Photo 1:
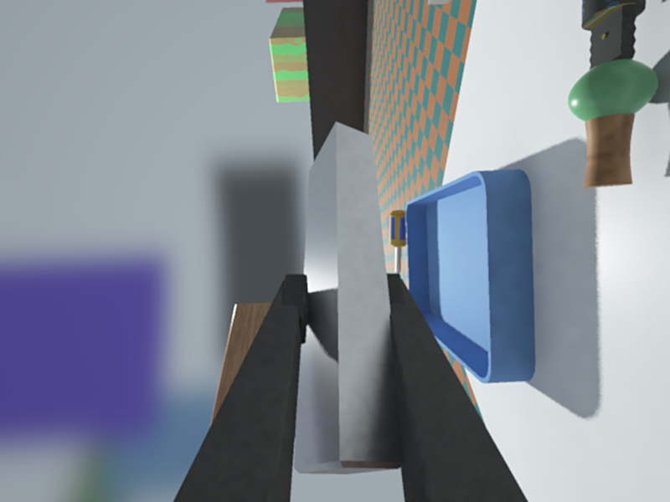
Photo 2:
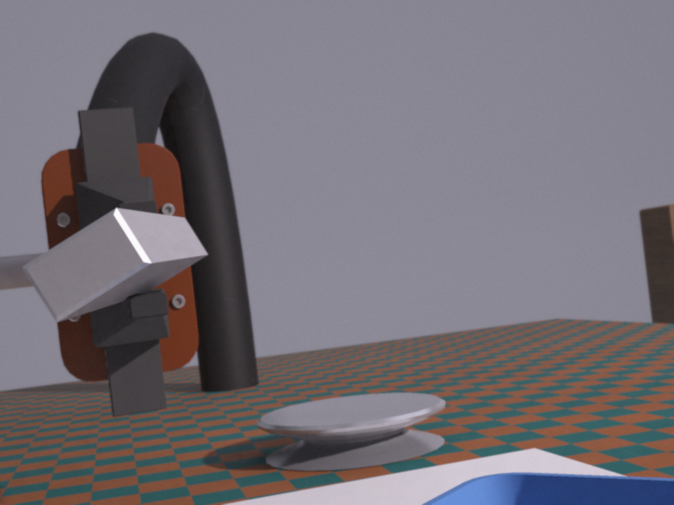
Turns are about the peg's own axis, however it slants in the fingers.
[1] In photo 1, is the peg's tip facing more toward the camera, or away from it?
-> away

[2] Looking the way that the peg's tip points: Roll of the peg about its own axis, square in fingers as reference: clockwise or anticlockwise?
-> clockwise
